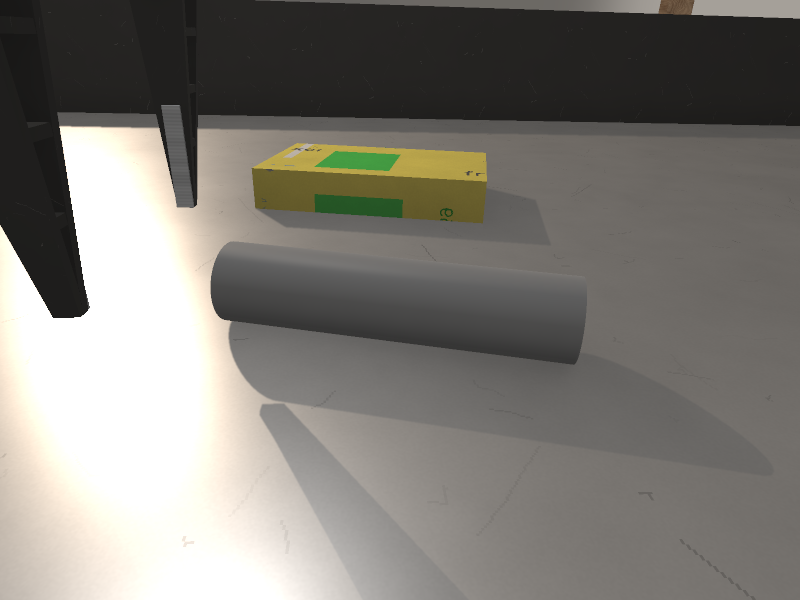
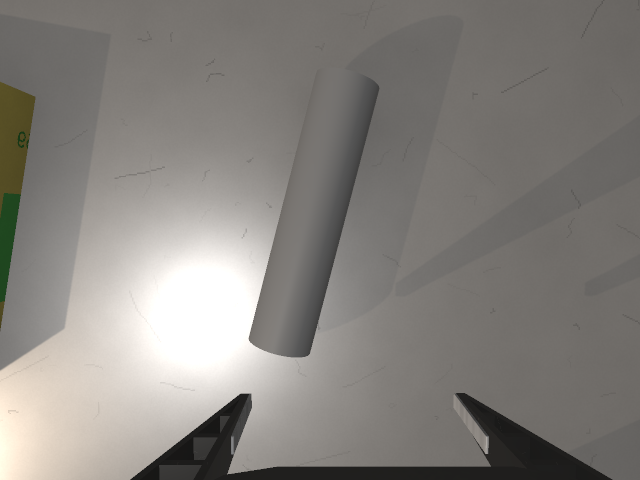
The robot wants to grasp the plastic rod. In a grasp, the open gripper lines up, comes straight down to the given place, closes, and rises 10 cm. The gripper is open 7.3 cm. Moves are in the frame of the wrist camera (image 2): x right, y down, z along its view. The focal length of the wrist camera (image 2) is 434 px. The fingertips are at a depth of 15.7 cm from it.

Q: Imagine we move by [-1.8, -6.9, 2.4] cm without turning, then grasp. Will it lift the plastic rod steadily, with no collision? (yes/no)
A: yes

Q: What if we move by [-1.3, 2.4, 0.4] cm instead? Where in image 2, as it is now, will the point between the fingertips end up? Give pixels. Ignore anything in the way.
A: [317, 462]

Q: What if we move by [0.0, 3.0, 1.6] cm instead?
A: [349, 459]

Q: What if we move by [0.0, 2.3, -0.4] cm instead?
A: [353, 468]
